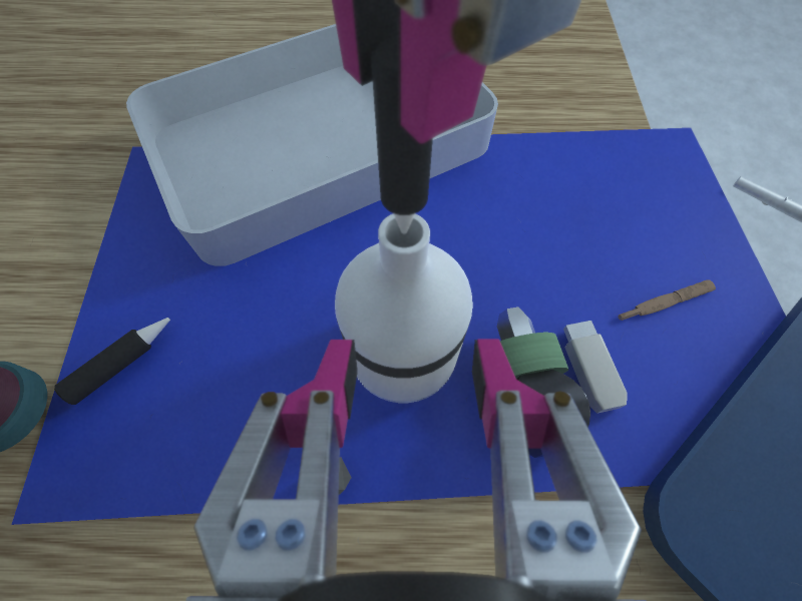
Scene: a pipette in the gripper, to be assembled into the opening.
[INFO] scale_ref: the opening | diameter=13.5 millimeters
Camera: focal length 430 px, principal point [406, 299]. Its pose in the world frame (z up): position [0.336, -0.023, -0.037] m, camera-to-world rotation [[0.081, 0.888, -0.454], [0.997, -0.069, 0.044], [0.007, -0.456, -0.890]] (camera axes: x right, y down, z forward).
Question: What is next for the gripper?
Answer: It's lined up and straight, so slide it straight in.

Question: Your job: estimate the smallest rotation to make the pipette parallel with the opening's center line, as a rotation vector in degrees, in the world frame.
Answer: [0, 0, 0]

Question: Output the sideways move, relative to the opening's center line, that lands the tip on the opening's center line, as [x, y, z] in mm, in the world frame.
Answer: [0.0, 0.0, 0.0]

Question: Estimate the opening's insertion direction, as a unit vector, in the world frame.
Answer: [0.00, 0.00, -1.00]

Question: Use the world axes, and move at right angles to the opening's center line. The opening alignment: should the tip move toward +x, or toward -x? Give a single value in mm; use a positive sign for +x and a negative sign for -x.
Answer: 0.0

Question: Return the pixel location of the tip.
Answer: [404, 231]

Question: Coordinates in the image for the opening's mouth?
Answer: [404, 231]

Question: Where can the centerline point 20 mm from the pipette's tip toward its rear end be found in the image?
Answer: [404, 192]

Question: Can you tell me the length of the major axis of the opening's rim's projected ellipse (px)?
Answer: 39

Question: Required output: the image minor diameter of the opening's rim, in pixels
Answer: 31

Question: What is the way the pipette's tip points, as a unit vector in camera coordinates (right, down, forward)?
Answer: [-0.01, 0.46, 0.89]

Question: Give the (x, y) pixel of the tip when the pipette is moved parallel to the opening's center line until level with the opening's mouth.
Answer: [404, 231]
